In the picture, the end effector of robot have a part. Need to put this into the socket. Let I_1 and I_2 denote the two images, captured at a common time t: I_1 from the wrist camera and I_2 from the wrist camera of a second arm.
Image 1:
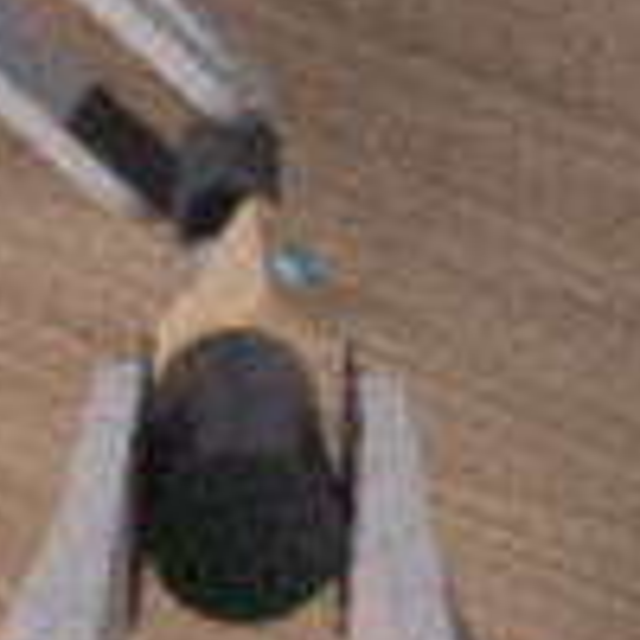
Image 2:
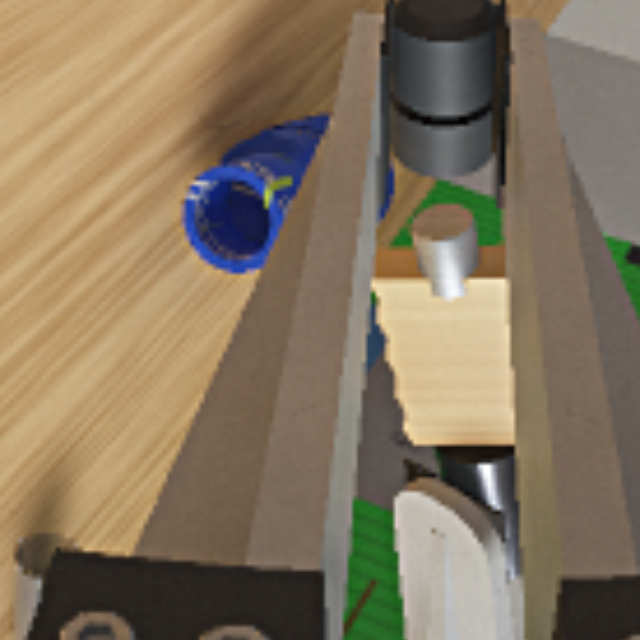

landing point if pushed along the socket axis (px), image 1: [226, 223]
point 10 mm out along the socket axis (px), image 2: [442, 200]

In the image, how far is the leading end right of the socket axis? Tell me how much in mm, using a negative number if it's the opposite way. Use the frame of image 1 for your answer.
-0.1
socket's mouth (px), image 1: [227, 223]
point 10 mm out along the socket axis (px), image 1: [225, 258]

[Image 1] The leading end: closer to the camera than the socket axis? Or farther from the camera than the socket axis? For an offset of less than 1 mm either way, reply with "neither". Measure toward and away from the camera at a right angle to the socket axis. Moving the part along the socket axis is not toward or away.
neither
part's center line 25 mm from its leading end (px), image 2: [466, 347]
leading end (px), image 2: [441, 222]
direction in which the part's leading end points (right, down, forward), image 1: [-0.03, -0.20, 0.98]
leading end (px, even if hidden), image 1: [223, 273]

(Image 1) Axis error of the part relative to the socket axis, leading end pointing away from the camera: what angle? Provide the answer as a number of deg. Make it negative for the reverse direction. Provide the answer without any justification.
10

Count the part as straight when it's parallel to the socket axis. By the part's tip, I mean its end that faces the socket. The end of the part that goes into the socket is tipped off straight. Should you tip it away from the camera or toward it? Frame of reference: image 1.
toward
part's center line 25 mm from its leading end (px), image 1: [228, 342]

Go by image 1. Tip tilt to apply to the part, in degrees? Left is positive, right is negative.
-2°

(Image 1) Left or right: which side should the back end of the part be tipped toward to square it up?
Left
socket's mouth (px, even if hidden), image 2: [443, 146]
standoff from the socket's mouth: 13.9 mm
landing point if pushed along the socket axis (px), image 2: [442, 146]

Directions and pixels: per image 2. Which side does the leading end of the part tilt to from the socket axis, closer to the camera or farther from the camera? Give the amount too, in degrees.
4 degrees farther

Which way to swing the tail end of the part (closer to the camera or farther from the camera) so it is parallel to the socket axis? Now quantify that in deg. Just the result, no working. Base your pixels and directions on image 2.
4 degrees farther
